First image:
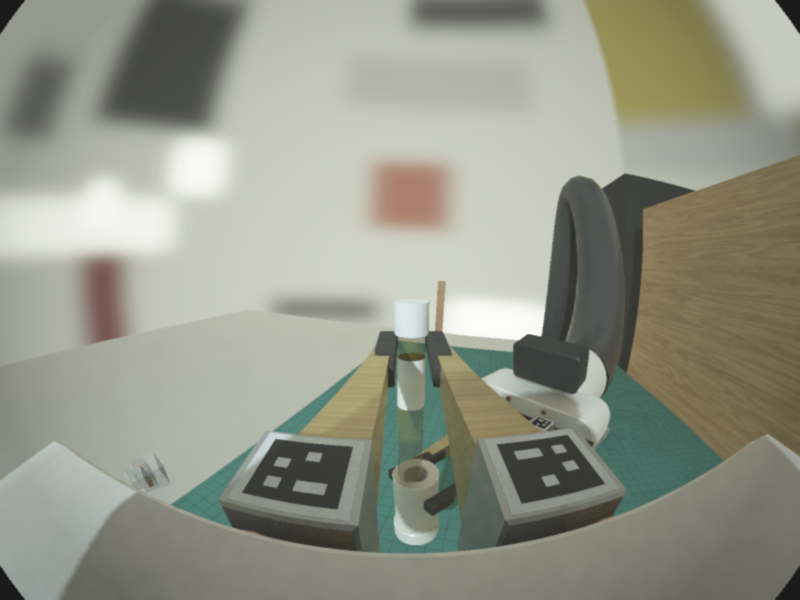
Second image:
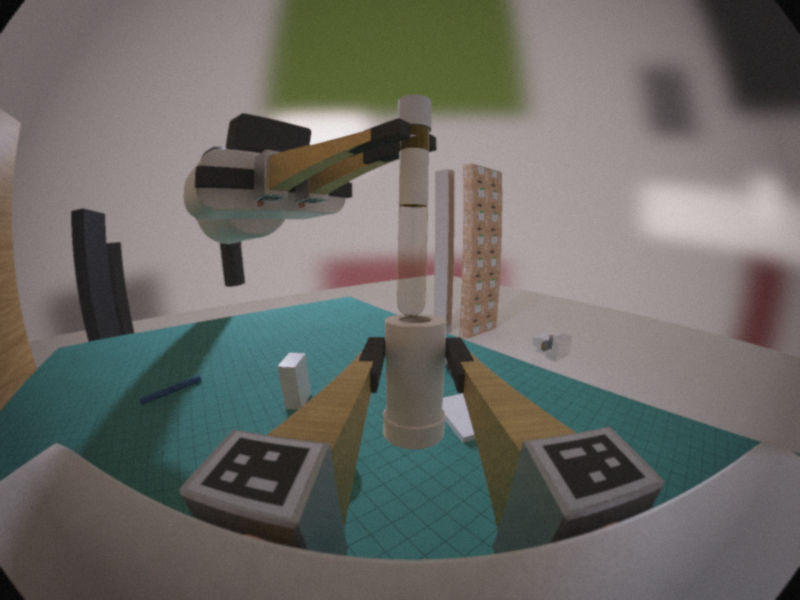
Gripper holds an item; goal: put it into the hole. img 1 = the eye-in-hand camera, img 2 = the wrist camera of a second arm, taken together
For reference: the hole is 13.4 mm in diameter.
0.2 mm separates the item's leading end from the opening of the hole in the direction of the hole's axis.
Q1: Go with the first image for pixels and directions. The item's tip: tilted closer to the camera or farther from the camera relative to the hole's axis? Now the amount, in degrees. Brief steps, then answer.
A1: Tip at (409,479)
50 mm back along its center line: (410,402)
If it were straight, that would be at (406,405)
The difference has a component of 2.8 px farther from the camera
At about 1.05 px/mm, that's 2.8 / 1.05 = 2.7 mm
Its back end leans asin(2.7 / 50) = 3° that way, so its tip points closer to the camera
Answer: Closer, 3°

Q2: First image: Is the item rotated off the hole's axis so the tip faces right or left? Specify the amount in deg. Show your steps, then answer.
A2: Tip at (409,479)
50 mm back along its center line: (410,402)
If it were straight, that would be at (406,405)
The difference has a component of 4.1 px right
At about 2.11 px/mm, that's 4.1 / 2.11 = 1.9 mm
Its back end leans asin(1.9 / 50) = 2° that way, so its tip points left
Answer: Left, 2°

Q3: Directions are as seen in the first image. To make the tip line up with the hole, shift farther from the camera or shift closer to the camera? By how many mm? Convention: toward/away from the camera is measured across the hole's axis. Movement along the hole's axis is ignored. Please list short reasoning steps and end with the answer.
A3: The first image: tip at (409,479), hole at (415,473)
The second image: tip at (410,316), hole at (415,319)
Let g be the gap along the axis, d the offset away from the first image's camera, and s the offset to the right in the first image
s ≈ -3.7 mm
In the first image it looks -3.6 mm out along the axis: 0.72 g + 0.69 d + 0.01 s = -3.6
In the second image it looks 1.4 mm out along the axis: 0.98 g - 0.12 d - 0.16 s = 1.4
Solving: g = 0.2 mm, d = -5.3 mm
Answer: Farther, 5.3 mm
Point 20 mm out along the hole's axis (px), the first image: (415,447)
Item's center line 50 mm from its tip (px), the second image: (413,203)
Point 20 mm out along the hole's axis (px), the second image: (415,272)
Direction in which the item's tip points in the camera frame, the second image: [-0.02, 0.98, 0.20]
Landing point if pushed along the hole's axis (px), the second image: (410,316)
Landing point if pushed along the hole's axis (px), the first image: (409,479)
